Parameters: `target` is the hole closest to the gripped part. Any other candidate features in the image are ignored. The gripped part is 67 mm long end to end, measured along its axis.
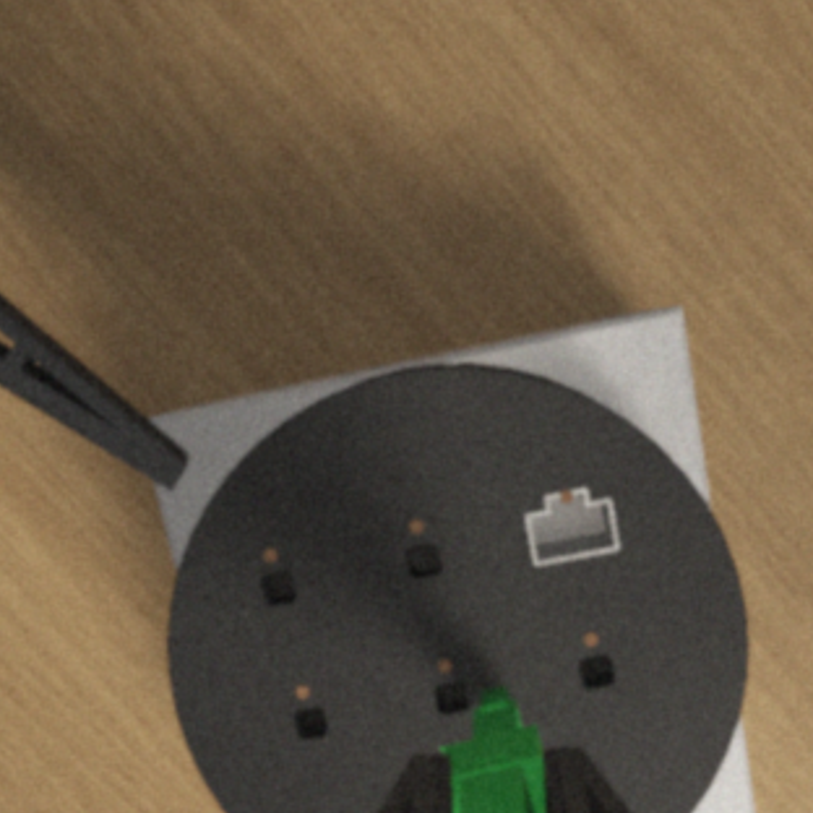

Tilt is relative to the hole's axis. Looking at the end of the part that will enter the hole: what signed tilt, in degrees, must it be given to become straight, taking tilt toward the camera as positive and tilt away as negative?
2°
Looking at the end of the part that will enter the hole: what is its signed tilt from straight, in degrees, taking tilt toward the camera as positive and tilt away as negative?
-2°
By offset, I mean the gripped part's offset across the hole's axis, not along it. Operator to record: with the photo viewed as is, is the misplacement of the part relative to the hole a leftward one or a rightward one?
Rightward
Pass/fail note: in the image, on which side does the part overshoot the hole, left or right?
Right
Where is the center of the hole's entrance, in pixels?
(451, 698)
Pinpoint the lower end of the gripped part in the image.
(496, 700)
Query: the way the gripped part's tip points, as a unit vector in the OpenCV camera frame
[0.07, -0.22, 0.97]
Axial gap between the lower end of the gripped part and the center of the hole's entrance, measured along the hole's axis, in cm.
0.02 cm
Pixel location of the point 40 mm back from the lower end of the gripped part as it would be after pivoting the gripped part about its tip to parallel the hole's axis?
(501, 795)
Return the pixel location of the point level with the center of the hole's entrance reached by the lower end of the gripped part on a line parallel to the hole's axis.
(496, 700)
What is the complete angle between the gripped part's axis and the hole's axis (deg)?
2°
